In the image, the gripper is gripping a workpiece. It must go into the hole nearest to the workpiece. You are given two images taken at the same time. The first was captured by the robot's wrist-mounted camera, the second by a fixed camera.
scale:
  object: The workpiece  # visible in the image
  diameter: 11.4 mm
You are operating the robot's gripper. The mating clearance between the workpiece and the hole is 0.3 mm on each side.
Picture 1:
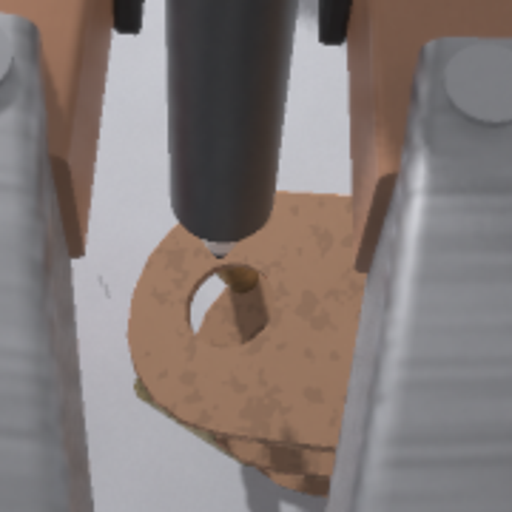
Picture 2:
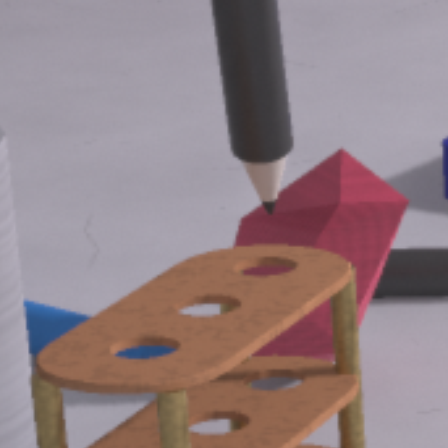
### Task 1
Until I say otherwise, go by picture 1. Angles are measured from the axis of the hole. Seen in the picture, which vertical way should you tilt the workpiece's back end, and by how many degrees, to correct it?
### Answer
Down, 3°
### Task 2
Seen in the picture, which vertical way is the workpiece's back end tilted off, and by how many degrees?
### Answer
Up, 3°
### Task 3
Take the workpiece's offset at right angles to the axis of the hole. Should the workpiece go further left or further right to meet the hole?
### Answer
left
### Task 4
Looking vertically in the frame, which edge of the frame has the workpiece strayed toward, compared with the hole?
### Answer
The top edge
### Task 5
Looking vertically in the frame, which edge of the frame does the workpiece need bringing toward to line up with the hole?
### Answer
The bottom edge
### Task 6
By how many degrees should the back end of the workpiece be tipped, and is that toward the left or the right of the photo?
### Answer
20°, toward the left.
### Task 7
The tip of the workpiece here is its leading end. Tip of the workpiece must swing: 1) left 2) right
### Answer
2
